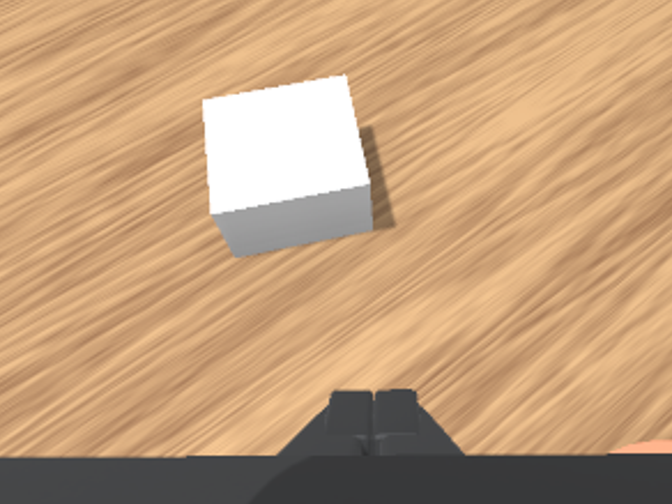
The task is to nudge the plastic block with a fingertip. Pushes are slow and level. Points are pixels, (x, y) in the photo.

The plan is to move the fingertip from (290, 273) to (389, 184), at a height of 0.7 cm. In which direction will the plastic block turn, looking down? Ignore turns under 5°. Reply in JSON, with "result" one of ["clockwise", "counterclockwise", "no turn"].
{"result": "counterclockwise"}
